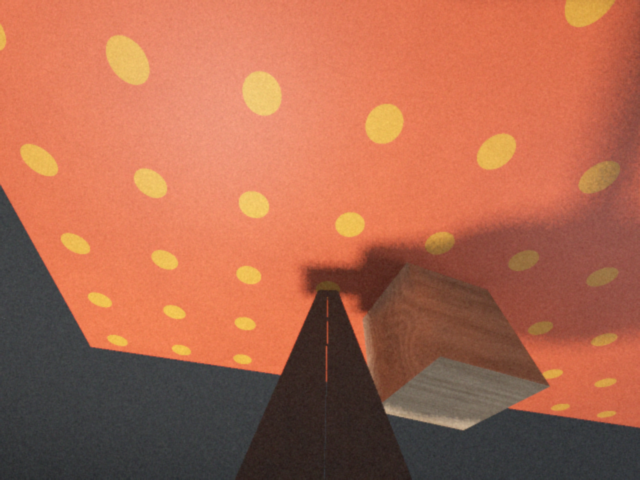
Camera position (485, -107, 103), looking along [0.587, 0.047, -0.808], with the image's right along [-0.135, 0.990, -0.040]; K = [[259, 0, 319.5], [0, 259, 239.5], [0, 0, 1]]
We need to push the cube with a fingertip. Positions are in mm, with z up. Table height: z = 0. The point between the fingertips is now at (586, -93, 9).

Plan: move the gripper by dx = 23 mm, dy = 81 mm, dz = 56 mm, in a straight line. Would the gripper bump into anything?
Yes
